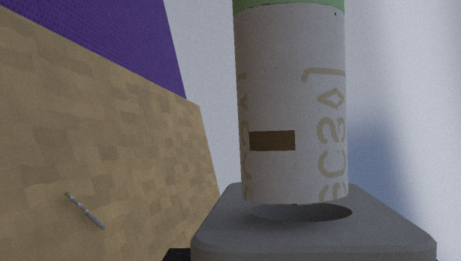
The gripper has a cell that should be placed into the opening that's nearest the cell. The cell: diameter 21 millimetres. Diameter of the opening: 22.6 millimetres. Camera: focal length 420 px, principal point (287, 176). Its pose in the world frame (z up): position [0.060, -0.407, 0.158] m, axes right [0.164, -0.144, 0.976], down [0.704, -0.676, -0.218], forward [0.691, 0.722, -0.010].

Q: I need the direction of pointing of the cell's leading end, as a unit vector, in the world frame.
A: [0.79, -0.59, -0.18]

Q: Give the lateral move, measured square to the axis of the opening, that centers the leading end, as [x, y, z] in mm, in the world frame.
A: [5.5, 6.7, 1.6]

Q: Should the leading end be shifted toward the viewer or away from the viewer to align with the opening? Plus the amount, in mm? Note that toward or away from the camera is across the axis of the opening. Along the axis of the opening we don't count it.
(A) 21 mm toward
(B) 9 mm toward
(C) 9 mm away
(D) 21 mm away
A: C

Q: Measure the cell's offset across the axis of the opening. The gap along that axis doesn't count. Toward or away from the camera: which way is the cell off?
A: Toward the camera

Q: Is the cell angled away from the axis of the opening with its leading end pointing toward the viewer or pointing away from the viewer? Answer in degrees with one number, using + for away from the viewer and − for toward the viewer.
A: 0
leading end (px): (294, 196)
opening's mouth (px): (300, 210)
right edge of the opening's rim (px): (352, 211)
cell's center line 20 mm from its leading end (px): (291, 94)
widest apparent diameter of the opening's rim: 102 px
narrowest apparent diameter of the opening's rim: 21 px
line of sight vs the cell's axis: 80°
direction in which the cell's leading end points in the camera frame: [0.04, 0.99, 0.12]

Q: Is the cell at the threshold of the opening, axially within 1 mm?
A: no
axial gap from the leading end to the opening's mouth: 5 mm
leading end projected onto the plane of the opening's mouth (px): (294, 219)
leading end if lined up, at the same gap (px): (301, 189)
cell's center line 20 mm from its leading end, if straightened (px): (296, 94)
